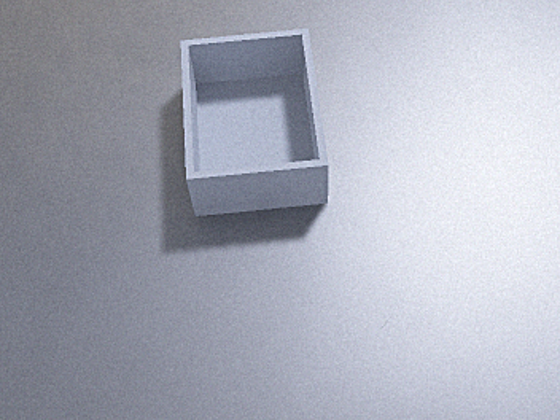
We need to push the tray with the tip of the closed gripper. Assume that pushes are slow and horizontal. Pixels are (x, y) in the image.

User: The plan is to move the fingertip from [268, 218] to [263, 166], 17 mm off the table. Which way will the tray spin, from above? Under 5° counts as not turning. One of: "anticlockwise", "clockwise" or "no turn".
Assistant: no turn
